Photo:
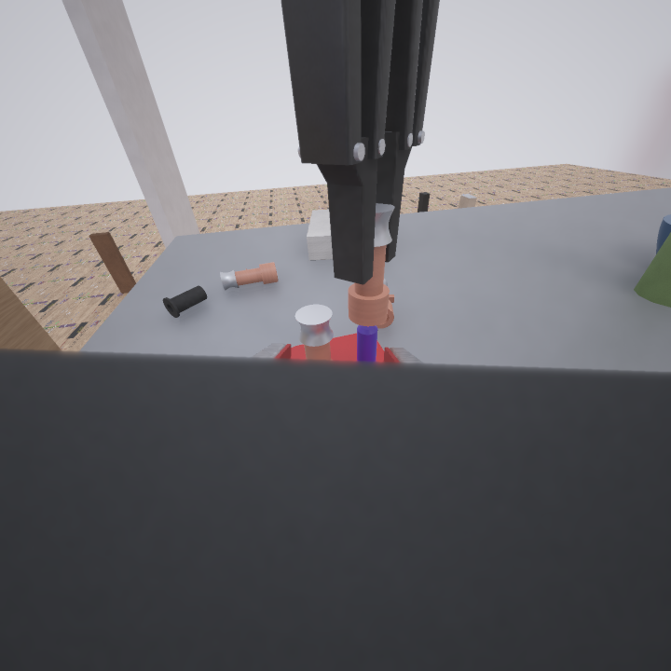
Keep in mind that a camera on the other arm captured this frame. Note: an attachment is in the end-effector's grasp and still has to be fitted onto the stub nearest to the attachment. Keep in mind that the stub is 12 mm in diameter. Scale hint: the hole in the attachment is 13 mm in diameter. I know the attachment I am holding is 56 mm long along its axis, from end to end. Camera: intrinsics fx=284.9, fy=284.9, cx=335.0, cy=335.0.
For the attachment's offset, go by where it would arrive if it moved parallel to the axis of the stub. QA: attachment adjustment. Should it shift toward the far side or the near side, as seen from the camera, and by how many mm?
Far side, 2.5 mm
